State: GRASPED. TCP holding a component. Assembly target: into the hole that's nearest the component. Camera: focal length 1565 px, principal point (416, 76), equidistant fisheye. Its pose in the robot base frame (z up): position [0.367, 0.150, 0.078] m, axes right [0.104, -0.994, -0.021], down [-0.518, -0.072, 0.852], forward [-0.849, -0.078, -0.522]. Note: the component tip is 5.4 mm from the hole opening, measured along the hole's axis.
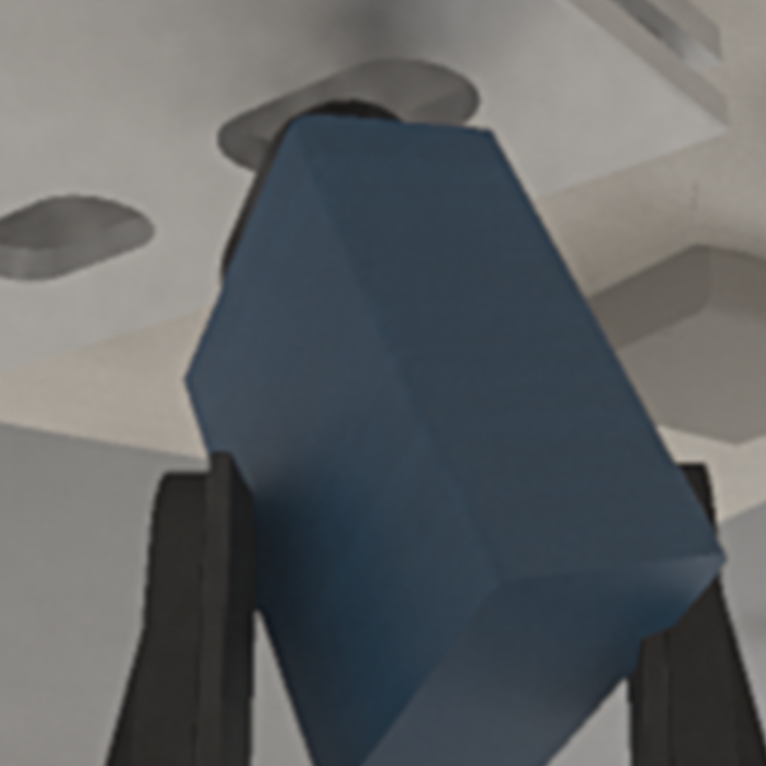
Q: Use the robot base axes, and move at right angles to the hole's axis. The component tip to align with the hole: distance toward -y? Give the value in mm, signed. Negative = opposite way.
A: 2.6

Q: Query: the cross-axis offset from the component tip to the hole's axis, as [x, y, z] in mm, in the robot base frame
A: [5.2, -2.6, 0.0]

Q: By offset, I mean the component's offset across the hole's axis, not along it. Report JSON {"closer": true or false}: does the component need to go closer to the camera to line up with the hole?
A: {"closer": true}

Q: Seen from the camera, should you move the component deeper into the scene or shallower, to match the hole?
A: Shallower

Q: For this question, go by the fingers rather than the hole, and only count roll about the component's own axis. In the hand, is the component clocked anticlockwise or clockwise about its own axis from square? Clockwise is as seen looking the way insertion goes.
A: Clockwise

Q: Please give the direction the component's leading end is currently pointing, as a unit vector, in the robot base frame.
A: [-0.29, 0.32, -0.90]

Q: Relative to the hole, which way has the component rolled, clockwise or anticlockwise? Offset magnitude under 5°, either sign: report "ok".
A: Anticlockwise

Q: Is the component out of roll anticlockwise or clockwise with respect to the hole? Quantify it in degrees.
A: Anticlockwise, 25°

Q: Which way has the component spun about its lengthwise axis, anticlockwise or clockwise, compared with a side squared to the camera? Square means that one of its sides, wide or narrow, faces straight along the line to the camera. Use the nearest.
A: Clockwise

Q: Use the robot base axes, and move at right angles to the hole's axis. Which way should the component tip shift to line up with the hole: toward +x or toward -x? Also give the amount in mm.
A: +x, 5.2 mm

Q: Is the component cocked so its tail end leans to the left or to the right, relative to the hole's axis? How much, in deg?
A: Right, 19°

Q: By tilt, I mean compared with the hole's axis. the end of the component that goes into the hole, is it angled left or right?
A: left

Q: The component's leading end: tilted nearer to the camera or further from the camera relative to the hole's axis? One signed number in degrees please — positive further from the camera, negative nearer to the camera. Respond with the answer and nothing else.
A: 18

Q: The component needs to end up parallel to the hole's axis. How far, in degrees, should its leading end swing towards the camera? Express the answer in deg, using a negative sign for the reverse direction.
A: 18
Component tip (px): (308, 204)
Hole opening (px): (344, 123)
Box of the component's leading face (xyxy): [221, 99, 399, 298]
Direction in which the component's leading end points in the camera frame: [-0.33, -0.64, 0.69]
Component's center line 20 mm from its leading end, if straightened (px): (295, 422)
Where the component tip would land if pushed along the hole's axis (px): (311, 150)
